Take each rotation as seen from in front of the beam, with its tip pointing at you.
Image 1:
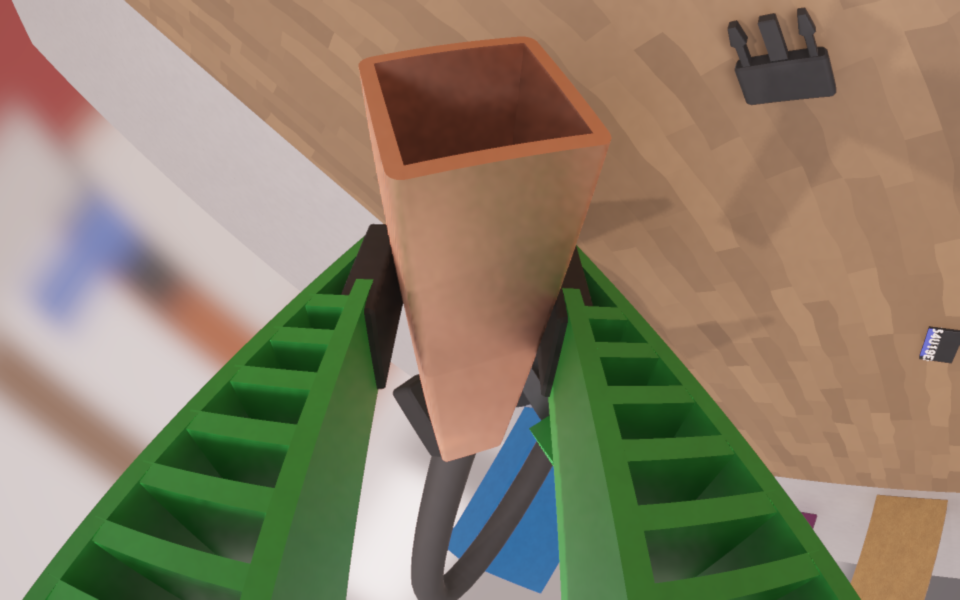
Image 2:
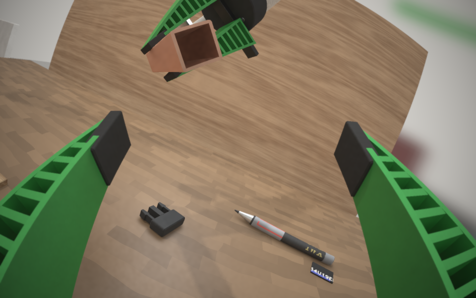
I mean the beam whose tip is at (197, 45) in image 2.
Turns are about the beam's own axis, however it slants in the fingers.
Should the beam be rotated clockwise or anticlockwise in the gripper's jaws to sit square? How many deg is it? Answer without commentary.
19° anticlockwise
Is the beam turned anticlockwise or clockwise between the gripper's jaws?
Clockwise
